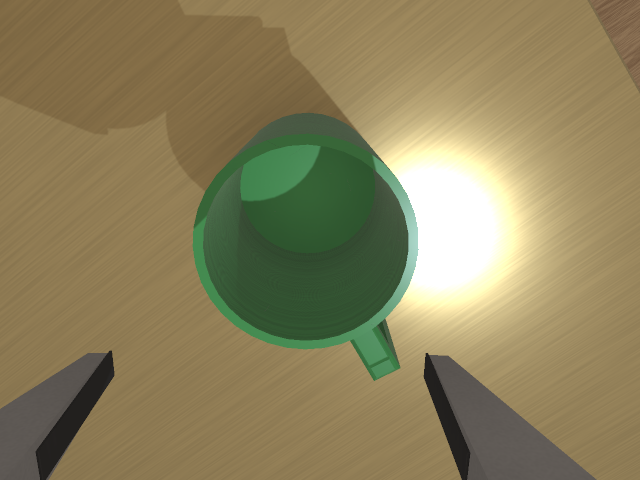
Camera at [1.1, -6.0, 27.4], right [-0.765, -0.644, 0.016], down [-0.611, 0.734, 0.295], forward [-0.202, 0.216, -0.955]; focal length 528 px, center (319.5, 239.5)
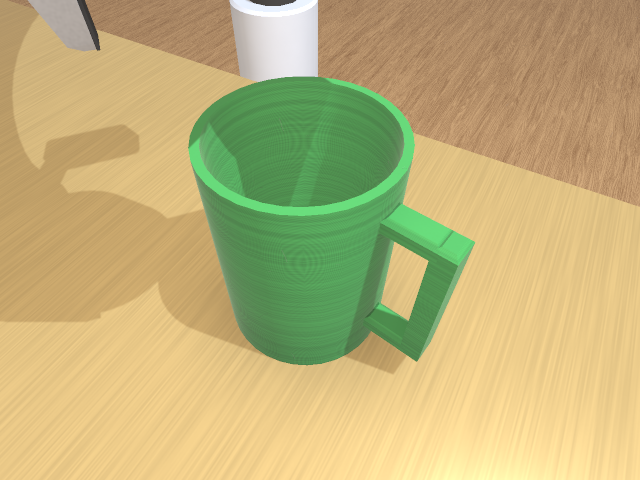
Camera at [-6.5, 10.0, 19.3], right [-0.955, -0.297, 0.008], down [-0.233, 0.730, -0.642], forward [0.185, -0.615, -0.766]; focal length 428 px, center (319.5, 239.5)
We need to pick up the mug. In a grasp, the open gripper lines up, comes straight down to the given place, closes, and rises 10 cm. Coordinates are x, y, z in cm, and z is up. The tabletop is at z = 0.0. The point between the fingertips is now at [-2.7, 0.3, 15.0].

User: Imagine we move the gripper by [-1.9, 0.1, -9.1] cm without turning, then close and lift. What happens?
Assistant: It's held firmly, and lifts cleanly.

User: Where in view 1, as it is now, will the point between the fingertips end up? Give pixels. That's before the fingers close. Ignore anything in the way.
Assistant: [317, 281]
